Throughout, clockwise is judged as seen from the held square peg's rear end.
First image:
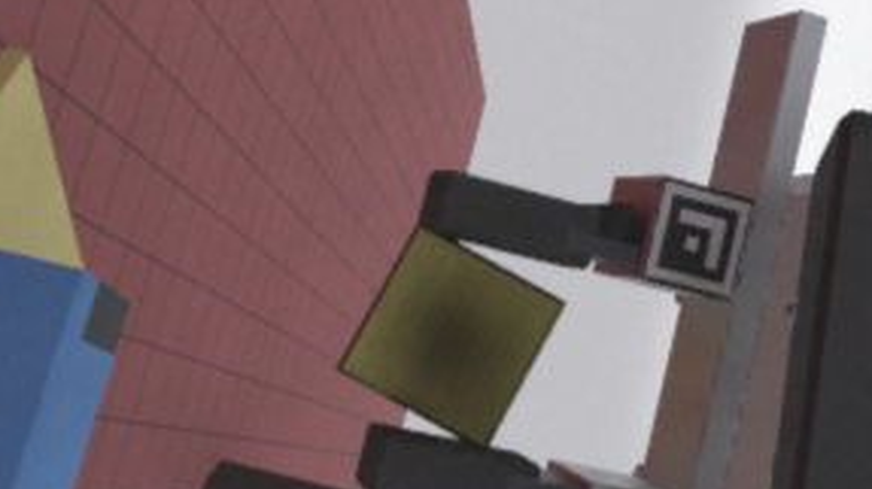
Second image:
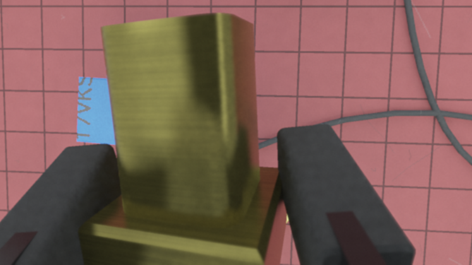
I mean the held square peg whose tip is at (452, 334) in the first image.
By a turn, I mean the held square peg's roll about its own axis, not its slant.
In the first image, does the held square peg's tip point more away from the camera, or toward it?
Toward
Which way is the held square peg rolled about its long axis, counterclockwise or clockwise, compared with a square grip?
Counterclockwise
